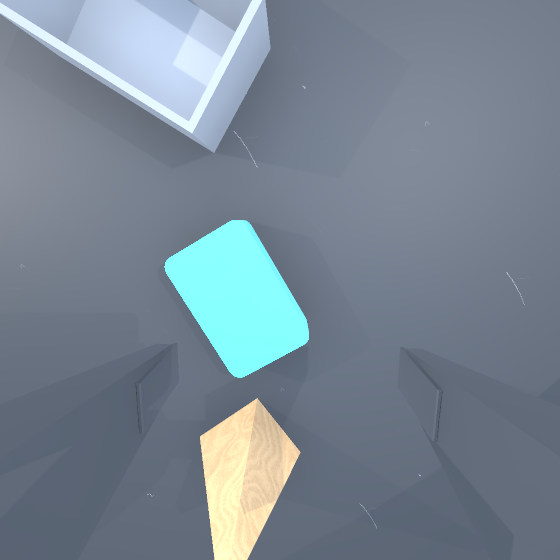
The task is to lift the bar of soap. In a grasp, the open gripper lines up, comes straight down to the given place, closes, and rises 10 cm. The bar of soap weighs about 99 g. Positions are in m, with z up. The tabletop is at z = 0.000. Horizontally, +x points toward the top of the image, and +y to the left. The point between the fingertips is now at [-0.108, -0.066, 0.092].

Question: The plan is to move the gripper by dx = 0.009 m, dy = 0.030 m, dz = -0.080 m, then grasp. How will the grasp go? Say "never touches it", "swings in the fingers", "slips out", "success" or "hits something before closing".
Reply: success

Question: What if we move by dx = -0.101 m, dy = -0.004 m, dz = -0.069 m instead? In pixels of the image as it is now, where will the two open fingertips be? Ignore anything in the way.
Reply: [225, 459] and [360, 463]

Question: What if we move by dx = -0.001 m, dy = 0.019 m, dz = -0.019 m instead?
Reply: [152, 346] and [343, 350]

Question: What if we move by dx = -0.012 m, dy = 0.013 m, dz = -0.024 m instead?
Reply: [169, 364] and [353, 367]

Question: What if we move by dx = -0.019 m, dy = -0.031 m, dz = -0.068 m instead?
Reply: [265, 345] and [411, 347]
